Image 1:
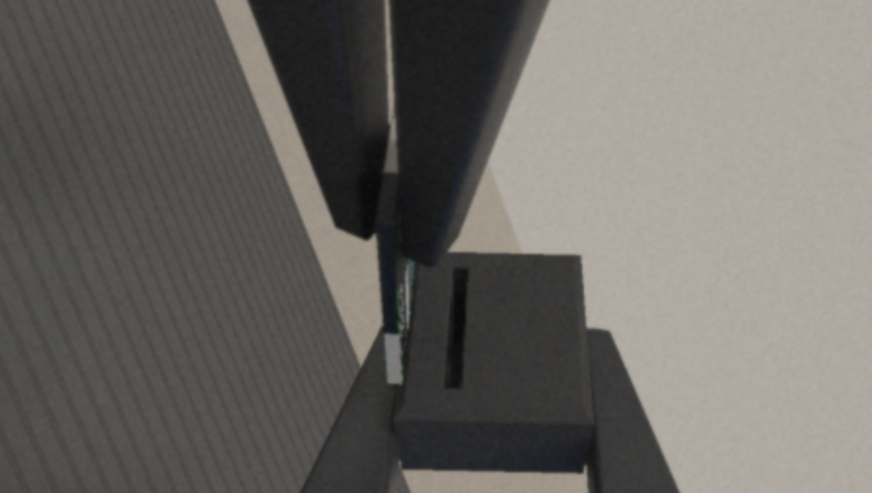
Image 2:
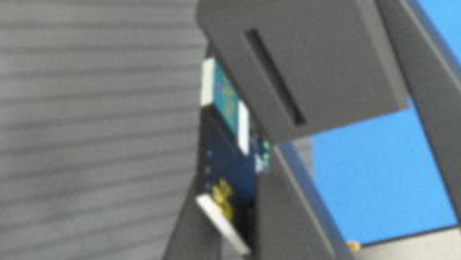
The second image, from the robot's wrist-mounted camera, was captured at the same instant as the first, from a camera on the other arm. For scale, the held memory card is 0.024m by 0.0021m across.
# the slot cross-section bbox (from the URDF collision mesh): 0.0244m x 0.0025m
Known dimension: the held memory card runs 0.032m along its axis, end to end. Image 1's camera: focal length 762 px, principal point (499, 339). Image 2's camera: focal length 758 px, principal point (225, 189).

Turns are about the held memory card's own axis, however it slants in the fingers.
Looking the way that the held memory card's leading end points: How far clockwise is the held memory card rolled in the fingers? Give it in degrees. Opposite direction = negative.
-26

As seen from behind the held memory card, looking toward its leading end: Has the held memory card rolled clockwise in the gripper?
no

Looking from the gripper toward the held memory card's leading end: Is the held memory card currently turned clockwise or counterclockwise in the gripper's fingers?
counterclockwise

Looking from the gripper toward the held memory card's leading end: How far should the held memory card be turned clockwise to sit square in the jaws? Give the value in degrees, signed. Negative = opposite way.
+26
